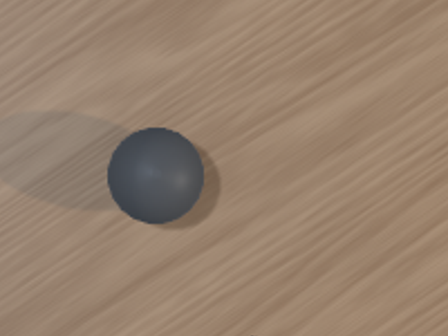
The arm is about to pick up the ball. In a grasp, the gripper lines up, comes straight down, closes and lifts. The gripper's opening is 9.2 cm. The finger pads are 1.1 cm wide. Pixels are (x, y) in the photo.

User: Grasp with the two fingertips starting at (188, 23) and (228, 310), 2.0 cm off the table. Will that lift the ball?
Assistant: No
